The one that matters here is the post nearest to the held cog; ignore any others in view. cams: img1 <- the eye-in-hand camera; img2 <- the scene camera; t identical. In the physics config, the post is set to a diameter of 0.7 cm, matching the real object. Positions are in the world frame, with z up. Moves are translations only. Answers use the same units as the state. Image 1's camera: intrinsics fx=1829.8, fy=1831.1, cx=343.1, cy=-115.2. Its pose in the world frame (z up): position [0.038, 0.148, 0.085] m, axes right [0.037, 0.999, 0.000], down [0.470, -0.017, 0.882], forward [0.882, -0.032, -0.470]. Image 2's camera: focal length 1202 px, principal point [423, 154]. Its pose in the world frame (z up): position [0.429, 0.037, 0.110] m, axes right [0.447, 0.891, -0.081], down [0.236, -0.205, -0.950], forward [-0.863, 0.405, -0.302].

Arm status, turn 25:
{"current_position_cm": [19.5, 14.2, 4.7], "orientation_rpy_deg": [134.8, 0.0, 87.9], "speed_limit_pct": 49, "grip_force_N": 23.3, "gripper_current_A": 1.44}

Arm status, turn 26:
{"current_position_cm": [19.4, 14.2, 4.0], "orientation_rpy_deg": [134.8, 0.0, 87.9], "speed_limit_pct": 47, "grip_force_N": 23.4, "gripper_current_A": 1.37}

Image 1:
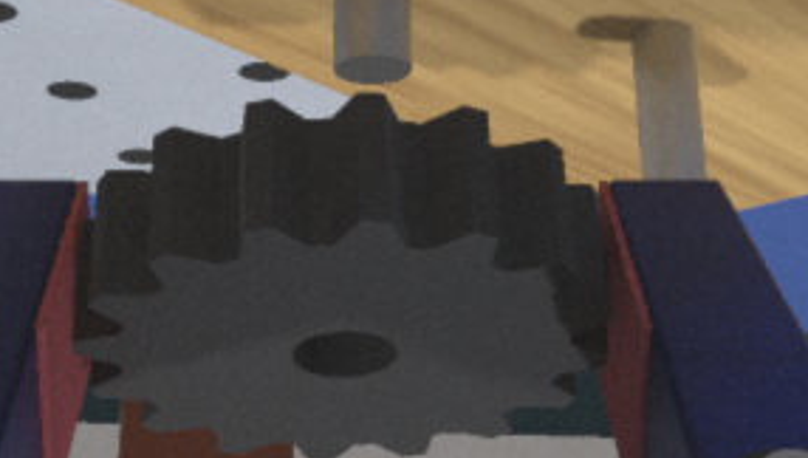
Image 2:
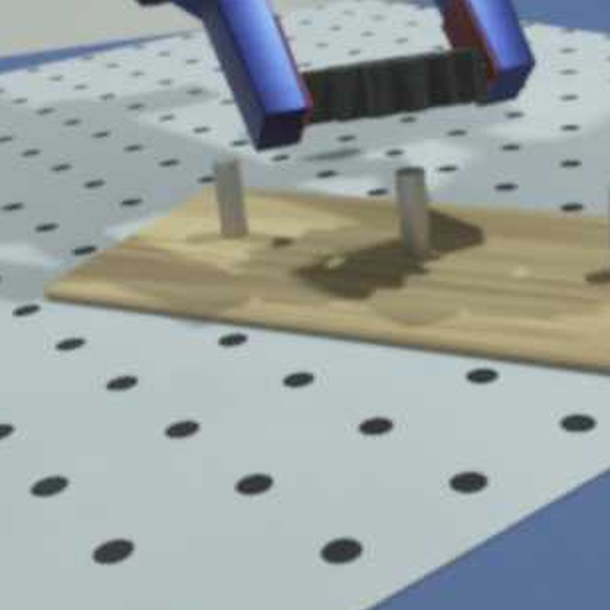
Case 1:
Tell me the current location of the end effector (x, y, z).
[19.4, 14.2, 4.0]
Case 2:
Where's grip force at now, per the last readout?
23.4 N
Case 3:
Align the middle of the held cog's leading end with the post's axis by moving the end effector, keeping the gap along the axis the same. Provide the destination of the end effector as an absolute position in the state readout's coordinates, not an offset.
[19.5, 14.5, 4.0]
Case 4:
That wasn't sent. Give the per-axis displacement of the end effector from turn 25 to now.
[-0.1, 0.0, -0.7]
